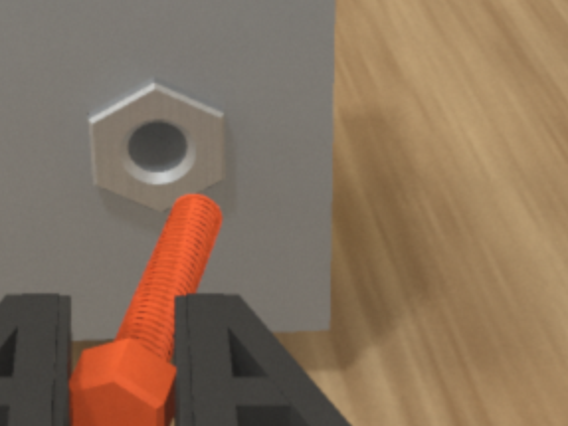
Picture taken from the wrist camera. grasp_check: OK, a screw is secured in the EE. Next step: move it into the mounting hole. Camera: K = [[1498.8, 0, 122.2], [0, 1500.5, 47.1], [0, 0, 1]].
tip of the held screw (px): (197, 214)
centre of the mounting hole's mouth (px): (157, 151)
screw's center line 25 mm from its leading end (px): (124, 394)
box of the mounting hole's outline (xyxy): [127, 126, 187, 177]
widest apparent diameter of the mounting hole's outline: 60 px
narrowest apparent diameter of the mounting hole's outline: 50 px
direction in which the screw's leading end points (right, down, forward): [0.28, -0.48, 0.83]
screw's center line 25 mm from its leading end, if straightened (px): (211, 396)
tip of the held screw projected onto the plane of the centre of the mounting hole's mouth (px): (192, 148)

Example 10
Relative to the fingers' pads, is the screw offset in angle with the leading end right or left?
right

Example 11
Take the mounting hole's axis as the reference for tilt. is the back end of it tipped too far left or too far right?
left

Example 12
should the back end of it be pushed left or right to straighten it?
right

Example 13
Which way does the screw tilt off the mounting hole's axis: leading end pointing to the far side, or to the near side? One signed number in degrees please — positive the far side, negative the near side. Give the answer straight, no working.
0

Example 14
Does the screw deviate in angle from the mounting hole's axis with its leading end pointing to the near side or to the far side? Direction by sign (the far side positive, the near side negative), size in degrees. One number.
0
